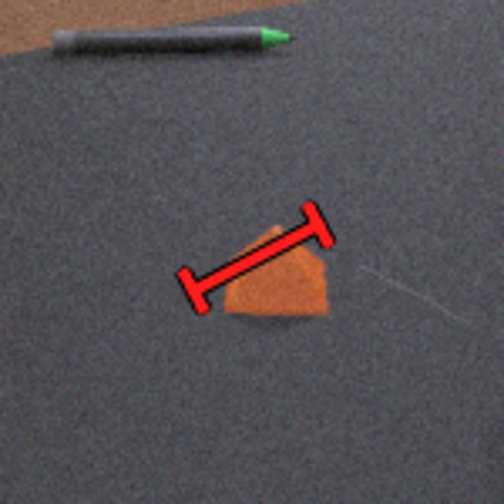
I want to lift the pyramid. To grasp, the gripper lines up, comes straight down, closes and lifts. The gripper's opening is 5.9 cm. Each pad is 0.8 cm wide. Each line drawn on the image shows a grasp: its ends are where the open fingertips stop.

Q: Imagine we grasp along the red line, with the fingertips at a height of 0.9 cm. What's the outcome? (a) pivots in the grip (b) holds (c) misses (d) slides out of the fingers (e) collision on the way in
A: d
